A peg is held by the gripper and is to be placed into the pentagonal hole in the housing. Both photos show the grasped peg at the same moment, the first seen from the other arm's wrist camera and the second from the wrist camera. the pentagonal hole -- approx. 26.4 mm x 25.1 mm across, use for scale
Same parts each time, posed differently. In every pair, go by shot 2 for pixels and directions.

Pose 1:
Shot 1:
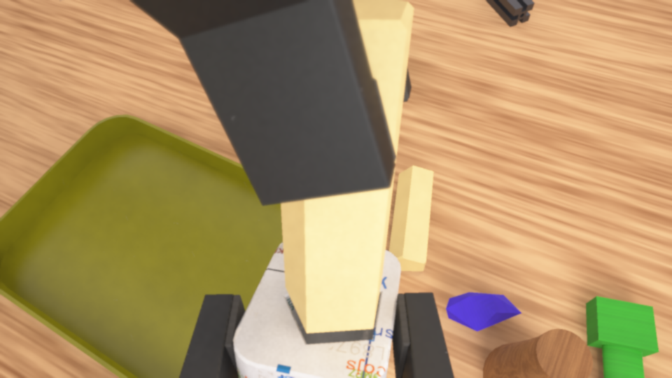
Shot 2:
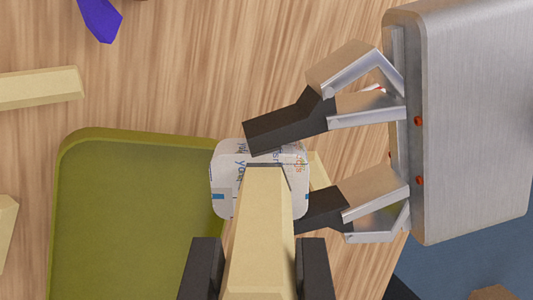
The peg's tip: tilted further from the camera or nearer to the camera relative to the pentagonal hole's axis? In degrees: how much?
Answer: 0 deg
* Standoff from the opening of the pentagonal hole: 2.4 mm

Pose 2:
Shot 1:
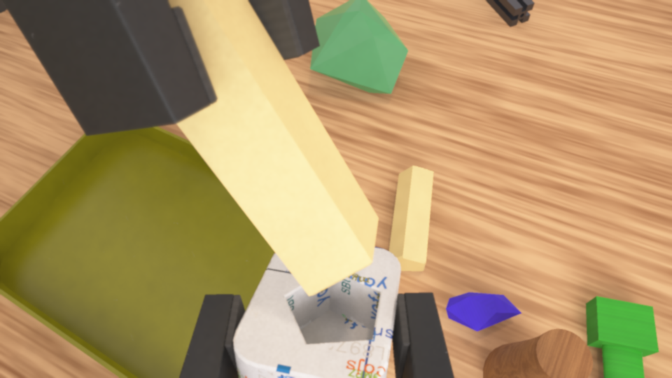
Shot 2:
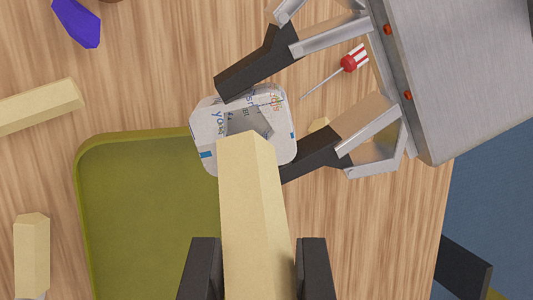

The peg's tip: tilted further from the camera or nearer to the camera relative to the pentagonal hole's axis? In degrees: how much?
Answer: 28 deg nearer
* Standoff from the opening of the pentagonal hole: 17.9 mm

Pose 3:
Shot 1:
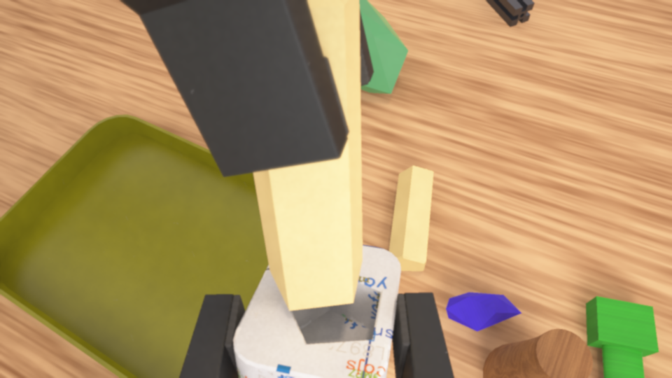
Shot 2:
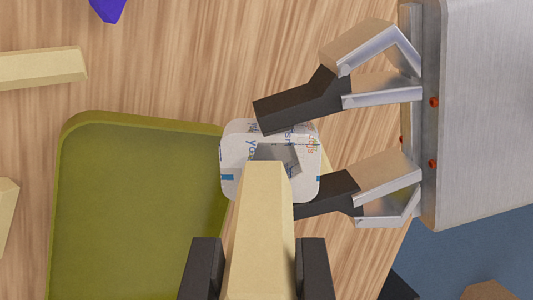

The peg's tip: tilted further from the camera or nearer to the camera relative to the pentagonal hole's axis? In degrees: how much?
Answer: 4 deg nearer
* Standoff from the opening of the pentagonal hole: 3.5 mm
